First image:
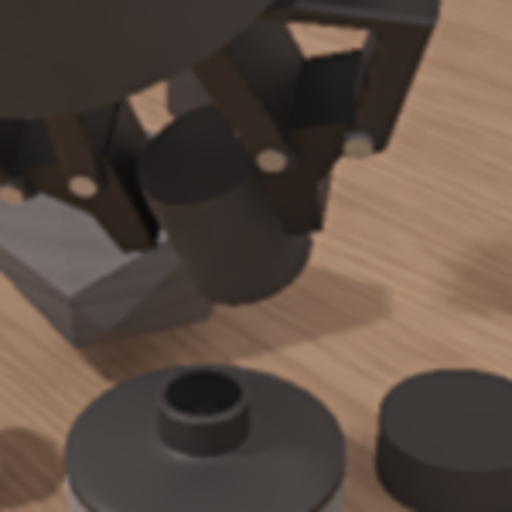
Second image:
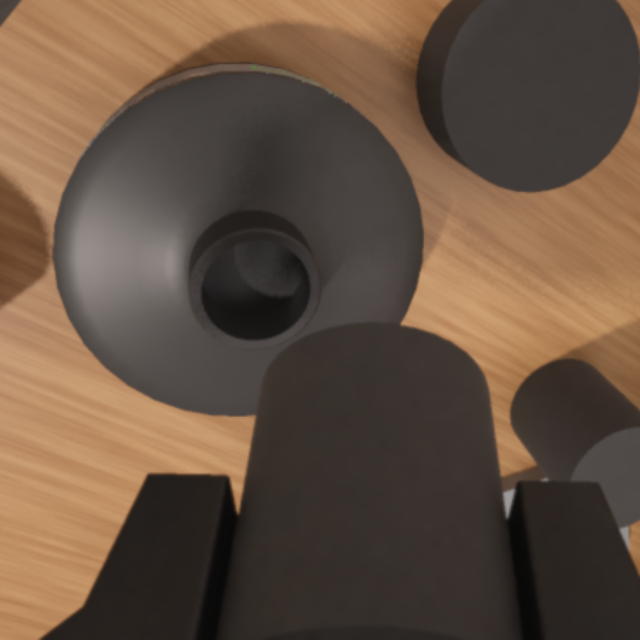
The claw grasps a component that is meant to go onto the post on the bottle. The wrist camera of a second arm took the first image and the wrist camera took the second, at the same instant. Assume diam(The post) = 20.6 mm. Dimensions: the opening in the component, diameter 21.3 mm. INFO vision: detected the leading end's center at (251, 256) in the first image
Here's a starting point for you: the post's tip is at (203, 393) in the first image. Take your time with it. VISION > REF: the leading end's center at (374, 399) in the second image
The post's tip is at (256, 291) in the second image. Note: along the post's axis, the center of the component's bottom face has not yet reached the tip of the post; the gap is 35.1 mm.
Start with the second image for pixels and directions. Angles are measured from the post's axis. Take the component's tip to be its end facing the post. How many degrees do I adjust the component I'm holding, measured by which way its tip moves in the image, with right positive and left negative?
-18°

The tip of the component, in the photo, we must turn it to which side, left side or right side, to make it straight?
left

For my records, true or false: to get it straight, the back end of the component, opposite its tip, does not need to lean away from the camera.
True

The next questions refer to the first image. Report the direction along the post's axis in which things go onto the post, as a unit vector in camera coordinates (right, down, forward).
[0.05, 0.78, 0.62]

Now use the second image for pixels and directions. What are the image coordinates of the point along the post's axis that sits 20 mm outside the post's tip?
(269, 352)

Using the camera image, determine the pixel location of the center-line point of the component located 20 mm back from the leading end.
(371, 576)

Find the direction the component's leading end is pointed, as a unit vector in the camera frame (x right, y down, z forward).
[0.01, -0.64, 0.77]

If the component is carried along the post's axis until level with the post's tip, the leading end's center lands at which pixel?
(322, 281)

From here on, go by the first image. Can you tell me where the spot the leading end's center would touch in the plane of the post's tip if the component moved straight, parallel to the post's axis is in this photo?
(250, 397)

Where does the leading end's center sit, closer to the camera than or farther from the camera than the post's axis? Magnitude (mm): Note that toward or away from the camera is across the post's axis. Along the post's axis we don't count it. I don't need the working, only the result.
closer, 2 mm

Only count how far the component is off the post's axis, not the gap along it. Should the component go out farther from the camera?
Yes
